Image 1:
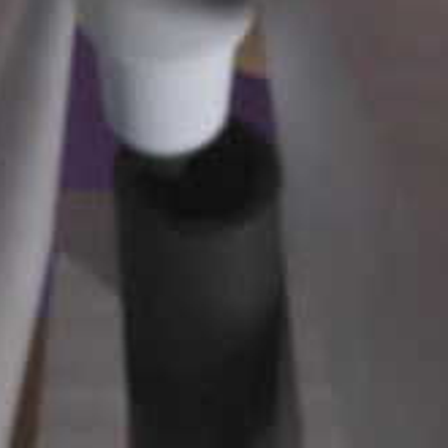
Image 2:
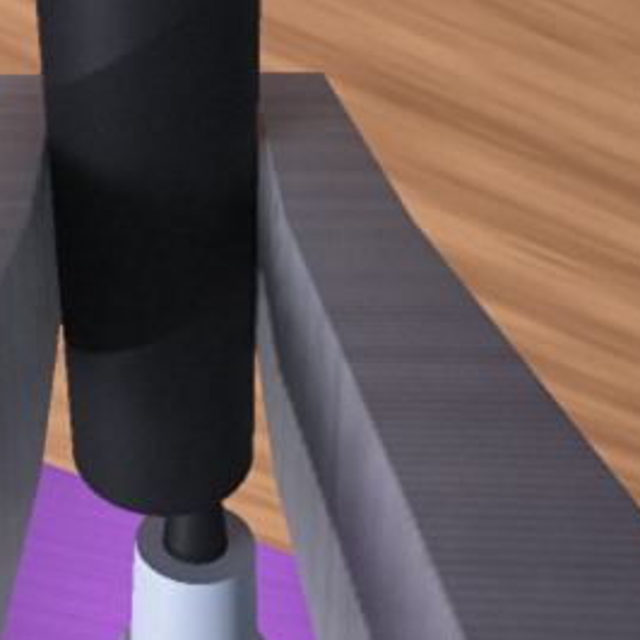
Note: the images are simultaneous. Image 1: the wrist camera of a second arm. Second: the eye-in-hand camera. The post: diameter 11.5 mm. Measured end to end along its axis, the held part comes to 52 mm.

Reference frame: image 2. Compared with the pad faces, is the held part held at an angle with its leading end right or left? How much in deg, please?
1° right
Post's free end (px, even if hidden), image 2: (195, 459)
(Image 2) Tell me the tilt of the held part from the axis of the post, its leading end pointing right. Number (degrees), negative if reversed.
+1
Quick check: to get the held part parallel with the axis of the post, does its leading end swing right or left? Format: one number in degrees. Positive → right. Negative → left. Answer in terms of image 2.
-1
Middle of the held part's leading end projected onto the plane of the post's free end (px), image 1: (196, 160)
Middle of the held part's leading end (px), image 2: (162, 447)
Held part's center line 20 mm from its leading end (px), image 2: (156, 257)
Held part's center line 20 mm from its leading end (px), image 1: (200, 310)
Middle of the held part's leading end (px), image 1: (196, 168)
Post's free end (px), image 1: (165, 160)
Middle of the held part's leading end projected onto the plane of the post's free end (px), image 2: (162, 459)
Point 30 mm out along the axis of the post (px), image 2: (198, 133)
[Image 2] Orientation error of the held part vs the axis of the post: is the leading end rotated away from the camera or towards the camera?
Away
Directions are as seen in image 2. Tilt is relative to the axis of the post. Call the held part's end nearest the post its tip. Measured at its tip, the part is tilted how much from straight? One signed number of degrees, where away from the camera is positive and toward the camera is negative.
+8°
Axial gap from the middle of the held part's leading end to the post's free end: 1.2 mm
